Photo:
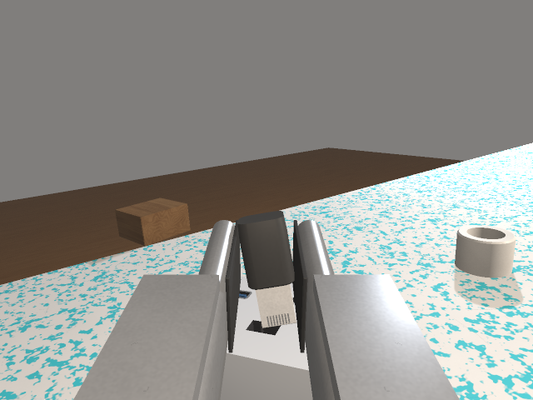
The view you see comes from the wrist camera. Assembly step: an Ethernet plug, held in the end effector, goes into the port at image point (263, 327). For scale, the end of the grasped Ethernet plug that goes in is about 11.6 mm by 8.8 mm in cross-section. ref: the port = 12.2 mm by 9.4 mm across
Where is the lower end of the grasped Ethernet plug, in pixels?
(279, 321)
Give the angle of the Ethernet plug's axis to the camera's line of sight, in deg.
63
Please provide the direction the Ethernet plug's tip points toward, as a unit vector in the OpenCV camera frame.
[0.17, 0.97, 0.16]
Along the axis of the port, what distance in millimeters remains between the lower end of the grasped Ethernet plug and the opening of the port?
11.8 mm
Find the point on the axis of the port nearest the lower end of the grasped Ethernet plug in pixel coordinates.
(261, 300)
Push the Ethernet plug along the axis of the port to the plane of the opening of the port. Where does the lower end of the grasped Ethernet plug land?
(280, 350)
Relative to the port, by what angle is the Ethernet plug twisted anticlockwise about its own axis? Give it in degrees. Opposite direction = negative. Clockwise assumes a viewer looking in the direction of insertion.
+21
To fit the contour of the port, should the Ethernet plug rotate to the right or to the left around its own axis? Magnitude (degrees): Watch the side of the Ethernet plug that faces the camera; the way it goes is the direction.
21 degrees left
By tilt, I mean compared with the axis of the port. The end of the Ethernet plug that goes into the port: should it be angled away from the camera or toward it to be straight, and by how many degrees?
Away from the camera, 6°
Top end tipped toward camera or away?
away
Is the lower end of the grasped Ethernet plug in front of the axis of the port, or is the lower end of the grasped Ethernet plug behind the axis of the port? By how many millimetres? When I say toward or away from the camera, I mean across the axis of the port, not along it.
14.9 mm in front
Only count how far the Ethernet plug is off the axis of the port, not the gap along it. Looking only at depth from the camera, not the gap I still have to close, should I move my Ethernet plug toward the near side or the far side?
Toward the far side.
